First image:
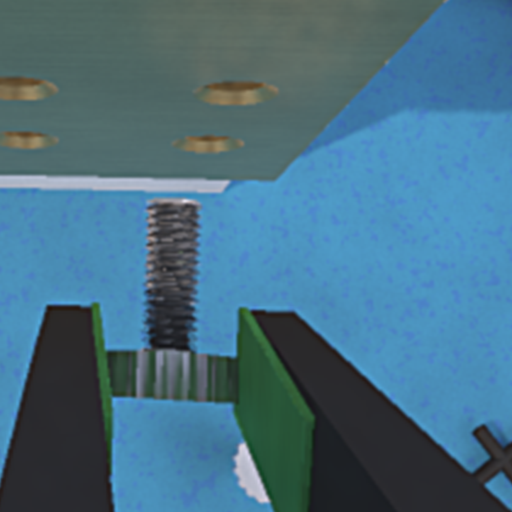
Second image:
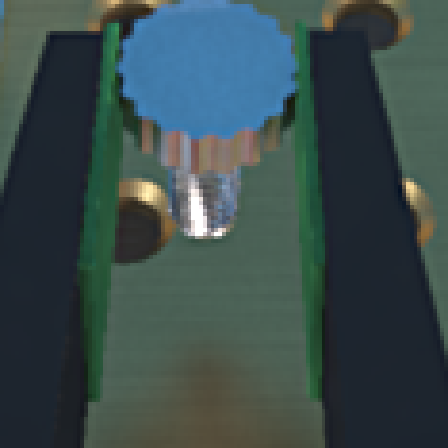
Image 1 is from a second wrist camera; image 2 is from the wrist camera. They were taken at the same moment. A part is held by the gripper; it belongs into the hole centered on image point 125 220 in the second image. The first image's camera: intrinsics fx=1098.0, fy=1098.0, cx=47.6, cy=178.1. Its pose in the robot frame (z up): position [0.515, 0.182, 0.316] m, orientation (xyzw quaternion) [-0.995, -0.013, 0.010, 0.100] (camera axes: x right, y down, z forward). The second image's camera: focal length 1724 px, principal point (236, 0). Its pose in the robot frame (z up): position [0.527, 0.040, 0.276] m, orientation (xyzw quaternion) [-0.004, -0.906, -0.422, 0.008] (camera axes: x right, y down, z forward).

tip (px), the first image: (174, 203)
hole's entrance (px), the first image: (235, 93)
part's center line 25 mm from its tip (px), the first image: (167, 385)
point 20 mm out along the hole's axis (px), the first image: (236, 223)
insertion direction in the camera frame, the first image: [0.03, -0.98, 0.20]
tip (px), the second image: (203, 210)
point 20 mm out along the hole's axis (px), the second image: (117, 129)
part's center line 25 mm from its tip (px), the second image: (207, 76)
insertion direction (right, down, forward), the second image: [0.00, 0.64, 0.77]
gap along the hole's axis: 19.2 mm
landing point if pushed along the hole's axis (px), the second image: (206, 295)
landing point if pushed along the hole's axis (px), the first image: (174, 70)
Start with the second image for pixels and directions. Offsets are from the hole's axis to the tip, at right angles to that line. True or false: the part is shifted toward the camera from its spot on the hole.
True
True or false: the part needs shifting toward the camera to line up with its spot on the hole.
False
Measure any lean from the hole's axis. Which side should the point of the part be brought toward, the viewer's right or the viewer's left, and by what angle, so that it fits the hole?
The viewer's right, 2°
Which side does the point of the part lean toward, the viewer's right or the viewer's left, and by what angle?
The viewer's left, 2°
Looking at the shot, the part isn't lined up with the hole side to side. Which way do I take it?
Left
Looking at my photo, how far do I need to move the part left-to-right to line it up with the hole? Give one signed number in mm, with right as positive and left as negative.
-9.6 mm
